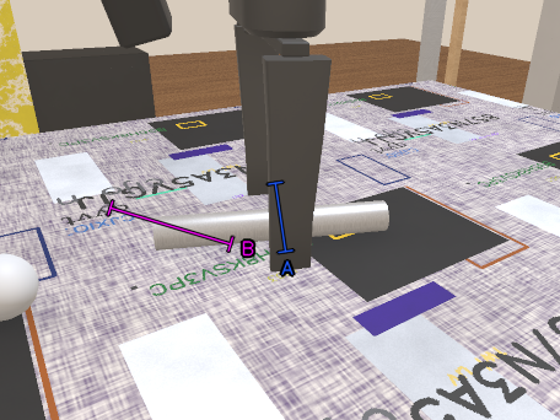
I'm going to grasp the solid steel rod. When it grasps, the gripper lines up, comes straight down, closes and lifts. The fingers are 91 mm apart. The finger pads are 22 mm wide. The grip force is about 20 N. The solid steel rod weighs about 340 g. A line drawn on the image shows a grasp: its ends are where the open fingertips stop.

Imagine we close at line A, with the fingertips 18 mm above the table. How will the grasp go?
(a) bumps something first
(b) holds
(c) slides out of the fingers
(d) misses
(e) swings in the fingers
c
